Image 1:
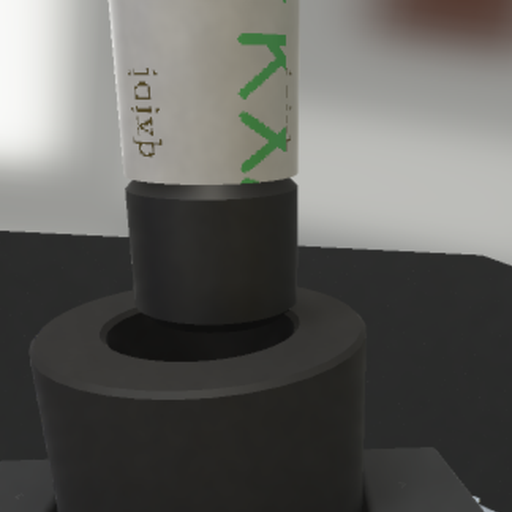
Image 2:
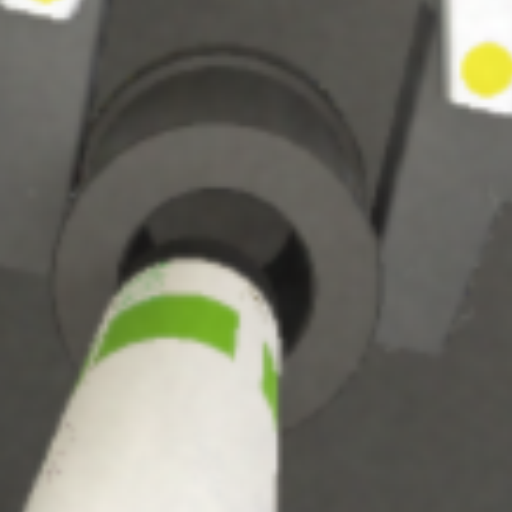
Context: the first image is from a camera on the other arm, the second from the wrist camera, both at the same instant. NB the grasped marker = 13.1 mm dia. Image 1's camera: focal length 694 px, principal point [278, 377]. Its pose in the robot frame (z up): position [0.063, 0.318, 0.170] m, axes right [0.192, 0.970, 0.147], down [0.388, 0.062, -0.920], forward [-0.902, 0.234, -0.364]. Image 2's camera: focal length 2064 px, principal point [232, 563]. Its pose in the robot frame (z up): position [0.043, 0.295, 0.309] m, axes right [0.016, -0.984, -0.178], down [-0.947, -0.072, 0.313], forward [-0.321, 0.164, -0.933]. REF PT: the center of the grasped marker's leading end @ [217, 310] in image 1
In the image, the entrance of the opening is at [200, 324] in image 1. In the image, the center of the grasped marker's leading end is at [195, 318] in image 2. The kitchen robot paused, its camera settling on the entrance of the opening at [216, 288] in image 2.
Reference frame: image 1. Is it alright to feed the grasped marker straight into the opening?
No. Shift the grasped marker 1.4 mm to the left and 2.4 mm toward the viewer. Then slide it straight in.
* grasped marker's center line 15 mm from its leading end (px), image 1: [209, 114]
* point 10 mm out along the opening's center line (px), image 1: [190, 194]
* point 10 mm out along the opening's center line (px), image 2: [215, 315]
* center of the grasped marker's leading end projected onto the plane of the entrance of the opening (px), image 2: [195, 317]
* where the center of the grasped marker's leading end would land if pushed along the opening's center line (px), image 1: [217, 313]
